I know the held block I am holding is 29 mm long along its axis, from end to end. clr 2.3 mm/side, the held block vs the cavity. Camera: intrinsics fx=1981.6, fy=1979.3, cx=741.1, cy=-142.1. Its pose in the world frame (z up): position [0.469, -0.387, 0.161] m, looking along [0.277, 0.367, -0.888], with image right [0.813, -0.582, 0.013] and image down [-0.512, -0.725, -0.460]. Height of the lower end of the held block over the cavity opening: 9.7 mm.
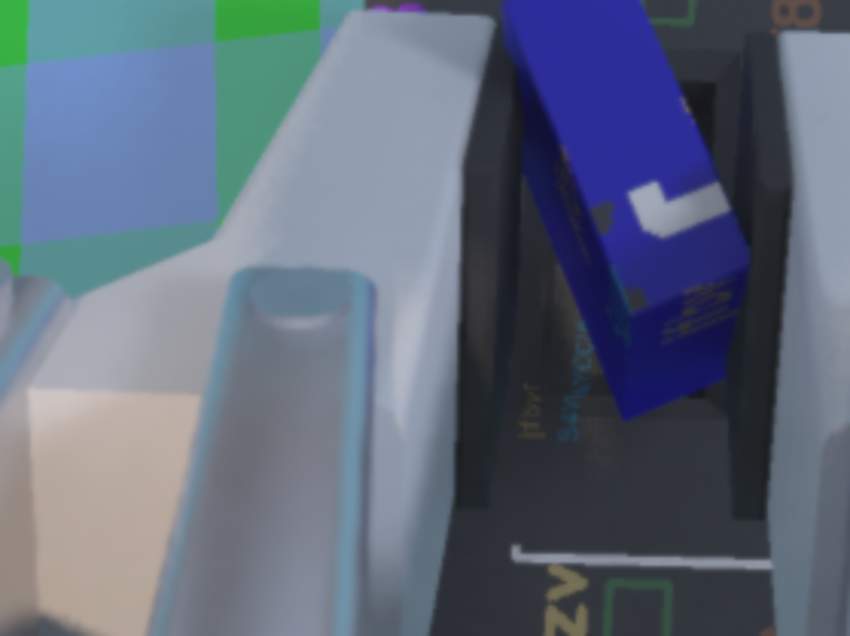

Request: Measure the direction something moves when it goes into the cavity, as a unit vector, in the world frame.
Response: [0.00, 0.00, -1.00]
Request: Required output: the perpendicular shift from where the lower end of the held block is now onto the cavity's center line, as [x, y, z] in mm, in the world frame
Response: [3.6, 4.7, 0.0]
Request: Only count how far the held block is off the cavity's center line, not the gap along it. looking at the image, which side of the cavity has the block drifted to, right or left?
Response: left
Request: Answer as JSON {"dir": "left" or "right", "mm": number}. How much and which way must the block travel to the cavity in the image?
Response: {"dir": "right", "mm": 1}
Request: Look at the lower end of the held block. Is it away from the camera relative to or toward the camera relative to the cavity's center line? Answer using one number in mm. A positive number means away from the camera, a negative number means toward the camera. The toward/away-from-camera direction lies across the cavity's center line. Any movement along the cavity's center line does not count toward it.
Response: -6
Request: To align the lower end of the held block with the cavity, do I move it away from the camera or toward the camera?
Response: away
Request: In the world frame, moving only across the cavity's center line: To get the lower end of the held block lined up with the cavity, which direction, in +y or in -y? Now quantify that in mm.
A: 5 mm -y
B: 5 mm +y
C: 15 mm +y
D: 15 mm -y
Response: B
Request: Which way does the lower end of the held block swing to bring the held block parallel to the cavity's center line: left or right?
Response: right
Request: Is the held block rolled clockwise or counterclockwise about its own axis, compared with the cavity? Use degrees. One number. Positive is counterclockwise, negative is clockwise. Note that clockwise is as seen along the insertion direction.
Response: 25
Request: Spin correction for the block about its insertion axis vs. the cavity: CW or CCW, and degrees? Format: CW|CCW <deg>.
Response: CW 25
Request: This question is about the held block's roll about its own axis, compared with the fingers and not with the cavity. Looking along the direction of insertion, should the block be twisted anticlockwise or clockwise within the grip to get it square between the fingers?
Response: clockwise
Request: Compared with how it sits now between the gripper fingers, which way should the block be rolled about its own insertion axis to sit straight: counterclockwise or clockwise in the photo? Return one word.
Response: clockwise
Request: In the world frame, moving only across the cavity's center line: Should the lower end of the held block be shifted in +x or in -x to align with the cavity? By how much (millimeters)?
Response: +x, 4 mm
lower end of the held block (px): (619, 265)
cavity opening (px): (629, 224)
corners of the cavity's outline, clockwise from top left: (559, 68), (715, 72), (705, 392), (536, 387)
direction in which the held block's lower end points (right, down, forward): [-0.07, 0.46, 0.89]
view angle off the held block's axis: 16°
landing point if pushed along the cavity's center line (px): (624, 300)
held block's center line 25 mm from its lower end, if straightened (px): (601, 149)
